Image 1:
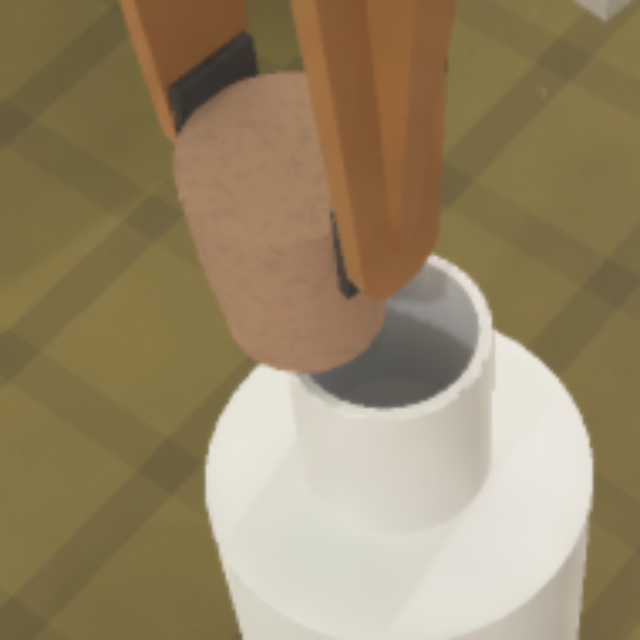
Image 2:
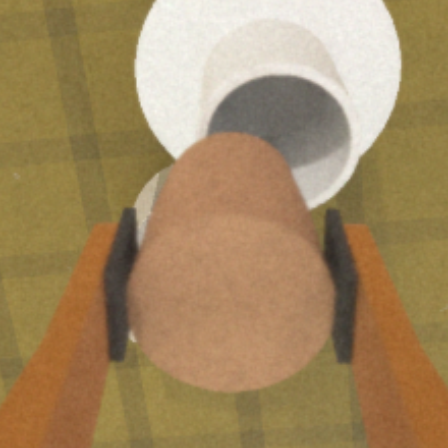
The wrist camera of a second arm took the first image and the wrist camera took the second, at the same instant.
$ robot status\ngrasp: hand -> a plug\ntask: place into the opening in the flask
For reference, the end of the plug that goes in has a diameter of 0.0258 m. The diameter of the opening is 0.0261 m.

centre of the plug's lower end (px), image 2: (230, 190)
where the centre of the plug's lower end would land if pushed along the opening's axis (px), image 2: (230, 177)
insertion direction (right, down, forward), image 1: [0.02, 0.48, 0.88]
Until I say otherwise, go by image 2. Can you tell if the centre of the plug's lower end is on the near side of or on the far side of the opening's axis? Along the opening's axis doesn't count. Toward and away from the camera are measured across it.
far side
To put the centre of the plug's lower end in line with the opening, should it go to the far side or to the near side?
near side
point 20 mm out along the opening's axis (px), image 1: (379, 241)
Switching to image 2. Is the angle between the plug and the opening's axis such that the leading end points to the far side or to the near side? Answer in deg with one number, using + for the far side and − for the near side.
0
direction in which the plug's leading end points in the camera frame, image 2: [0.01, -0.30, 0.95]
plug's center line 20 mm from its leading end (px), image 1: (292, 214)
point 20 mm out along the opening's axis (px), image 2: (287, 199)
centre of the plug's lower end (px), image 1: (306, 306)
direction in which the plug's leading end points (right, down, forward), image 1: [0.02, 0.48, 0.88]
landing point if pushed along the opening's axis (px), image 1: (309, 326)
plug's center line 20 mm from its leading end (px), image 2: (230, 256)
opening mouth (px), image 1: (386, 330)
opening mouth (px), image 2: (278, 143)
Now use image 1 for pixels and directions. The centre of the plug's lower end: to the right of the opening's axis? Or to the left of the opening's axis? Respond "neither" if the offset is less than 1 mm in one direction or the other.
left
